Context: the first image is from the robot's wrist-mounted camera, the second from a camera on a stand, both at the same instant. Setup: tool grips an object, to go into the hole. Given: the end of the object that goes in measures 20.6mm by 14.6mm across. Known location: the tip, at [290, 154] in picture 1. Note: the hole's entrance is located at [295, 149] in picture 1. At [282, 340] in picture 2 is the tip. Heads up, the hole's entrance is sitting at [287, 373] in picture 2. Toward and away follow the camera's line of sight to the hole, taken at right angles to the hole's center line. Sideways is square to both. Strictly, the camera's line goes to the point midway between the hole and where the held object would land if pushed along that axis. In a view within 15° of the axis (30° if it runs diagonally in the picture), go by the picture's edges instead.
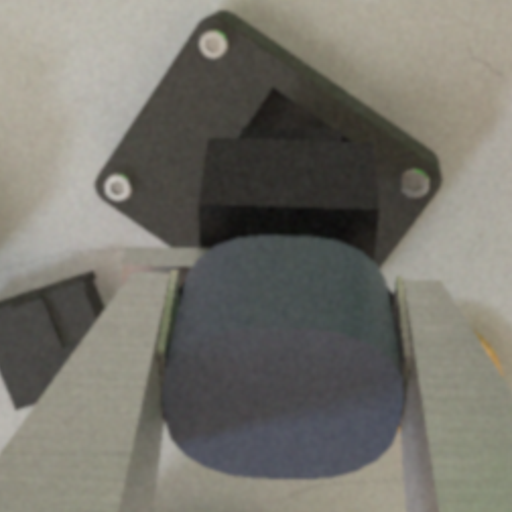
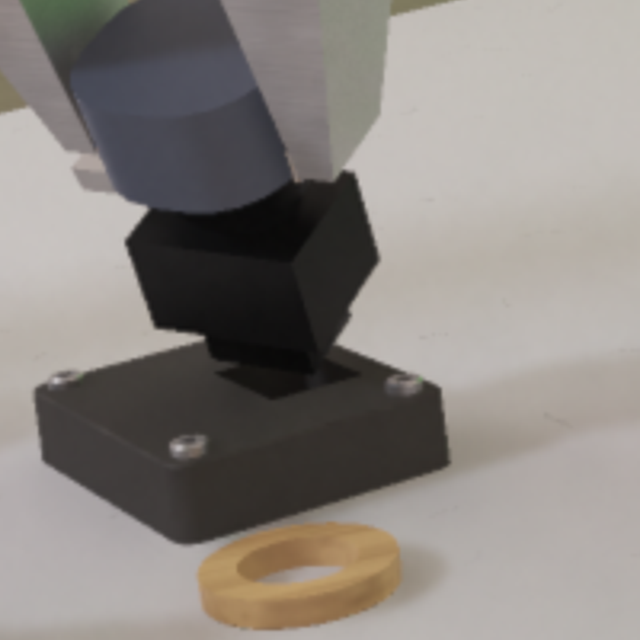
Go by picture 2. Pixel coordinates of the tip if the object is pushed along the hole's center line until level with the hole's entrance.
[286, 372]
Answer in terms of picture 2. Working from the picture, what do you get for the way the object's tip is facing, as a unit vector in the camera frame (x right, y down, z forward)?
[0.22, 0.85, 0.47]
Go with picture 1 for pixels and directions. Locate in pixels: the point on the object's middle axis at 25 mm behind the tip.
[287, 237]
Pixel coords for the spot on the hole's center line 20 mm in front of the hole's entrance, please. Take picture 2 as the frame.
[272, 259]
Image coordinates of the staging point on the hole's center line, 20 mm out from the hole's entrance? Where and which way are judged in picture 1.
[284, 175]
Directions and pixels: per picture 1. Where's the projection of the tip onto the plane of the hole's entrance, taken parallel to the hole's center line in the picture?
[293, 147]
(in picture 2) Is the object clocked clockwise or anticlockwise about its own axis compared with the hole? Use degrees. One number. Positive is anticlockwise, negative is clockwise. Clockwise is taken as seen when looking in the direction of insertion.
31
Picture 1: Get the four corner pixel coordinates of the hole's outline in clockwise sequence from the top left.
[273, 86], [362, 148], [316, 211], [229, 150]
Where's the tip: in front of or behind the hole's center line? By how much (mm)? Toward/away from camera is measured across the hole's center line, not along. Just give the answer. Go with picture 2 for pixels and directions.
0.6 mm behind
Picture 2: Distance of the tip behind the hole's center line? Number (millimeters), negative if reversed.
0.6
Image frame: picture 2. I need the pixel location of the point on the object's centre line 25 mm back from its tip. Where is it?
[246, 227]
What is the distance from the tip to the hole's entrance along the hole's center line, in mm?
5.7
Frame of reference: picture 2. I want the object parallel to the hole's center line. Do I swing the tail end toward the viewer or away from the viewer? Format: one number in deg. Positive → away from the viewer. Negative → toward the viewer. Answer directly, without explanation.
23
